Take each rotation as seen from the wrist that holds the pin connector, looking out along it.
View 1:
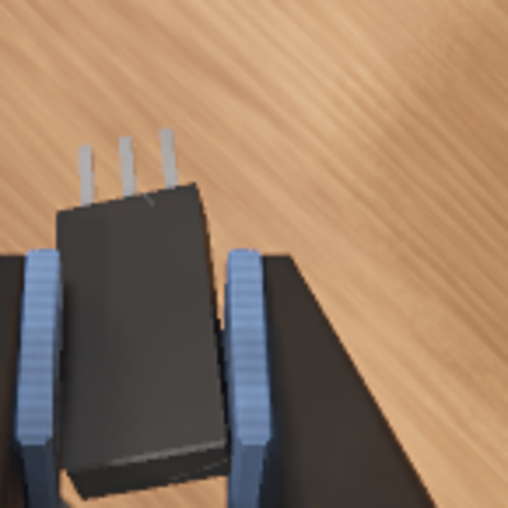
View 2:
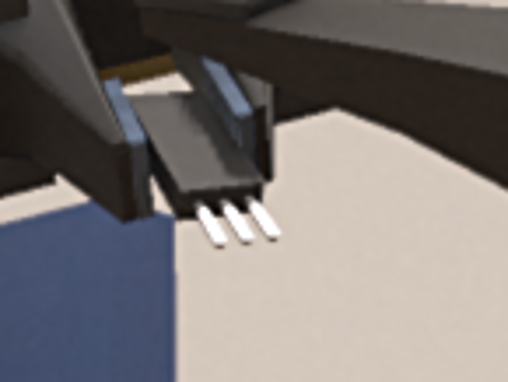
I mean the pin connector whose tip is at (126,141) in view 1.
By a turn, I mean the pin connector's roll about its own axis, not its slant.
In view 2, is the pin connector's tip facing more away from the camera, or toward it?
toward
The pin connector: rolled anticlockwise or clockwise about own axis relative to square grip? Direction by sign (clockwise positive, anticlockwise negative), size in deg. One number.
-13
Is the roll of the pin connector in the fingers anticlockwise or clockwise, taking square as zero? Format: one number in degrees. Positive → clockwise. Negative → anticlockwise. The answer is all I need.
-13
